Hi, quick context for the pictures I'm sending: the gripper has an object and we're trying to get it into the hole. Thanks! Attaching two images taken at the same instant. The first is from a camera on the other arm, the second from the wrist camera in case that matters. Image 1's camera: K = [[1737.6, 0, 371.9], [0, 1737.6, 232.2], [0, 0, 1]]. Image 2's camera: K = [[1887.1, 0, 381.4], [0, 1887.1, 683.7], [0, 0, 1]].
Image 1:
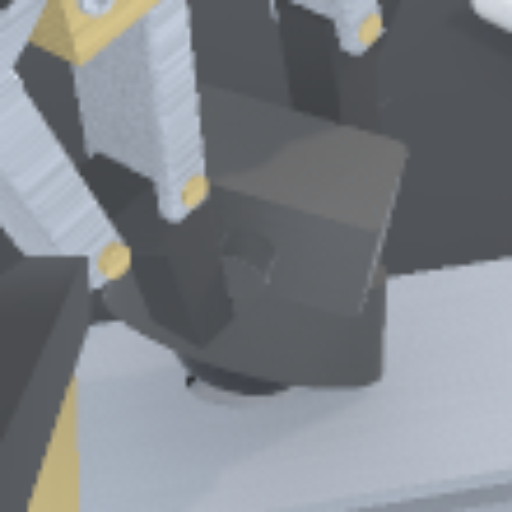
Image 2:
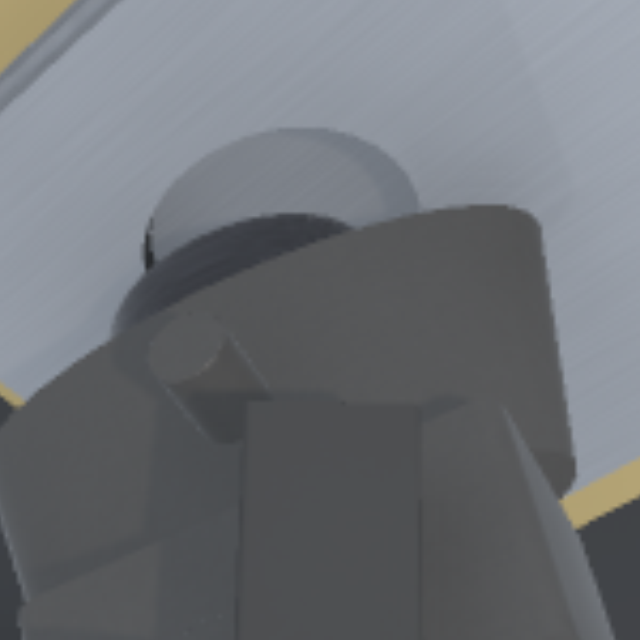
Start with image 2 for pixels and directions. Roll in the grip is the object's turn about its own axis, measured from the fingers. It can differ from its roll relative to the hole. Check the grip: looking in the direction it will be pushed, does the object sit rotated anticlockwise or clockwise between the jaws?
It sits rotated anticlockwise between the jaws.
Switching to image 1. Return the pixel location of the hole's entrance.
(262, 370)
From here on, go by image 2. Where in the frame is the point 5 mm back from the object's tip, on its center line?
(252, 343)
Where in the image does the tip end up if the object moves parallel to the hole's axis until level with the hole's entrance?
(250, 268)
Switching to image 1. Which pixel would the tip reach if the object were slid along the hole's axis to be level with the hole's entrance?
(240, 375)
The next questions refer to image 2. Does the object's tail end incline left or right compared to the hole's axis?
right
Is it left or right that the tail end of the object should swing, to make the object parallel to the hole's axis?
left
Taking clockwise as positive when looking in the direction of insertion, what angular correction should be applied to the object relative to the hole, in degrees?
-22°
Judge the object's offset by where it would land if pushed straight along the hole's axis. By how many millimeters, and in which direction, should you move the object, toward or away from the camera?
3.3 mm toward the camera
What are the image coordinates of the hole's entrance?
(279, 243)
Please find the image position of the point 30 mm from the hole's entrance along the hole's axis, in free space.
(201, 527)
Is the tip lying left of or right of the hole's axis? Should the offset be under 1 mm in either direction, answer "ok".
left
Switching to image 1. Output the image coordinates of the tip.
(238, 357)
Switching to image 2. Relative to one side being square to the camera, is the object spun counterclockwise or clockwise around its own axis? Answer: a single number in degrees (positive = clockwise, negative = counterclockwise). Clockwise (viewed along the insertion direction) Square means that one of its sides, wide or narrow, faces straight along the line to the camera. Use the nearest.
-17
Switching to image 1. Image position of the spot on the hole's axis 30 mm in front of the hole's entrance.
(240, 217)
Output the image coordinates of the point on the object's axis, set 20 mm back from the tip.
(253, 276)
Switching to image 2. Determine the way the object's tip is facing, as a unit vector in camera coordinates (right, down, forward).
[-0.20, -0.81, 0.55]
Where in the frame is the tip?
(241, 298)
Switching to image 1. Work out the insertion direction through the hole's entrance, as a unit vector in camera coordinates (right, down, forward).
[0.08, 0.84, 0.53]
